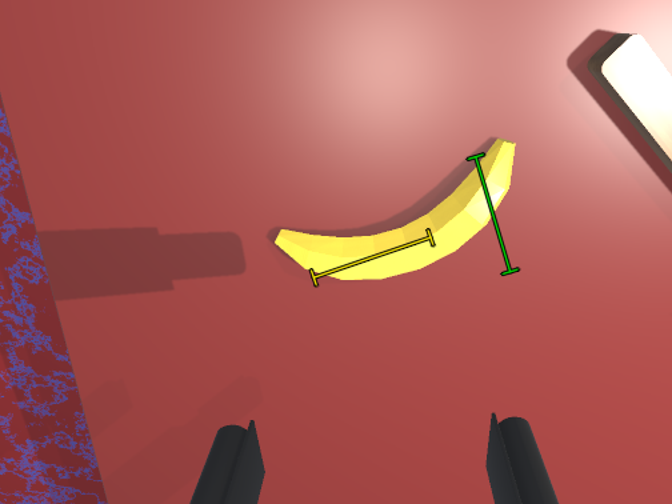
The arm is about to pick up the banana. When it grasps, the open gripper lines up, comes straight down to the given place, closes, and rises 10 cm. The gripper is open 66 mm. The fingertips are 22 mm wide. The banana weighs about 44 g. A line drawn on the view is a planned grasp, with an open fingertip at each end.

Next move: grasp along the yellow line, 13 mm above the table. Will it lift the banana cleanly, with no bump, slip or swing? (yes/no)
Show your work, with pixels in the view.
Open fingertips: [313, 277] and [430, 237]
Way in: a finger hits the banana at [437, 257].
Answer: no
